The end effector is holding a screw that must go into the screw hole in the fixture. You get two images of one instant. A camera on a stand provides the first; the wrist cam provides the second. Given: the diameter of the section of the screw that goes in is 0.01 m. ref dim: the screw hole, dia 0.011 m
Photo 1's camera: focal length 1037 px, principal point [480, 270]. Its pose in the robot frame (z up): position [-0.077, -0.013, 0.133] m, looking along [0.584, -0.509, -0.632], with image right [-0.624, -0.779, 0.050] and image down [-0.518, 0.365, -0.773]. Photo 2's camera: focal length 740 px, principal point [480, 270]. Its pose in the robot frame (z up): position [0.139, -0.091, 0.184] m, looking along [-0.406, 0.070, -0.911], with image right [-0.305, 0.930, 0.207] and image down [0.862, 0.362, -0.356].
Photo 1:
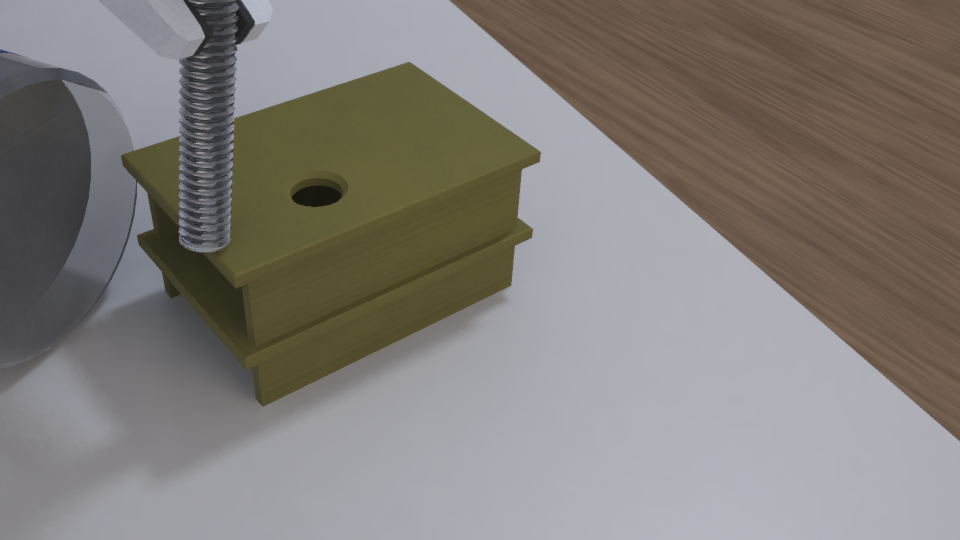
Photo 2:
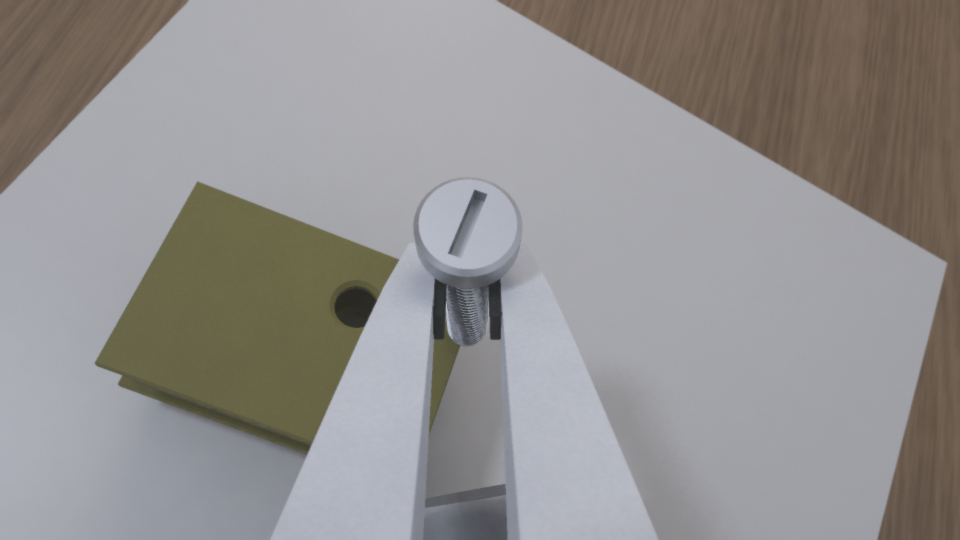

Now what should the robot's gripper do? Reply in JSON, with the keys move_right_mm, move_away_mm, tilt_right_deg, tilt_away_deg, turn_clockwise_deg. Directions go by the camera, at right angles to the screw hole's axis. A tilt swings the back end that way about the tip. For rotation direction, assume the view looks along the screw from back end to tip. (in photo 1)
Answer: {"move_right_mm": 23.0, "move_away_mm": 16.1, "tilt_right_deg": -8, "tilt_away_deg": -8, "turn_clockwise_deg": 0}
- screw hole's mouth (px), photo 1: [316, 188]
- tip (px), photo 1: [204, 241]
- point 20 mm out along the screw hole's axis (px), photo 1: [311, 105]
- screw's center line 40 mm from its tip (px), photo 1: [208, 41]
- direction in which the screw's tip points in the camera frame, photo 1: [-0.15, 0.86, 0.49]
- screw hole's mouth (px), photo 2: [356, 305]
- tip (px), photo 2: [467, 328]
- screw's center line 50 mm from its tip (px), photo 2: [467, 253]
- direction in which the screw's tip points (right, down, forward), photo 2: [-0.02, 0.36, 0.93]
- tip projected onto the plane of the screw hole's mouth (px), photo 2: [466, 329]
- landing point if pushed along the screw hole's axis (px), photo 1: [205, 245]
